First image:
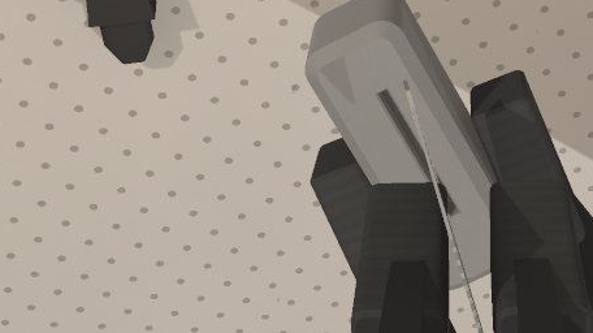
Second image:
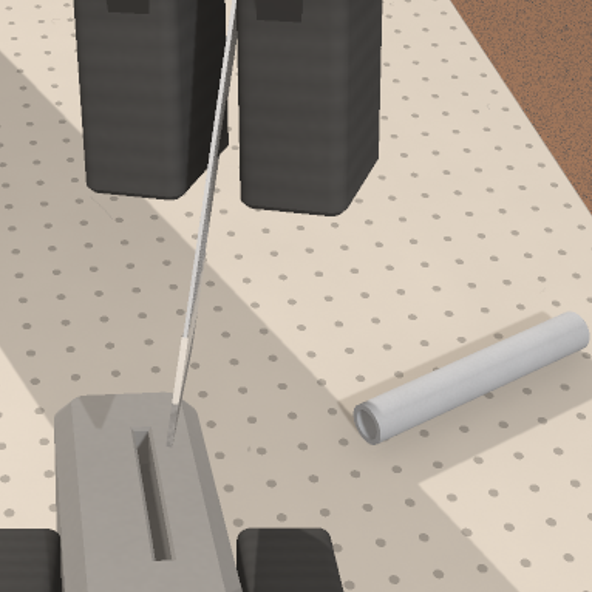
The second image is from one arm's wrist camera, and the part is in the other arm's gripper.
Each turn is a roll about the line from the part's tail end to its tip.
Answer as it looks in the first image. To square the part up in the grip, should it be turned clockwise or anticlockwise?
clockwise

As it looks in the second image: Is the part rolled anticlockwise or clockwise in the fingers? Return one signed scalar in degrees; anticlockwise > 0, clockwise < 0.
15

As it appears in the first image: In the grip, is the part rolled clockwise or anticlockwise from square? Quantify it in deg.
anticlockwise, 15°
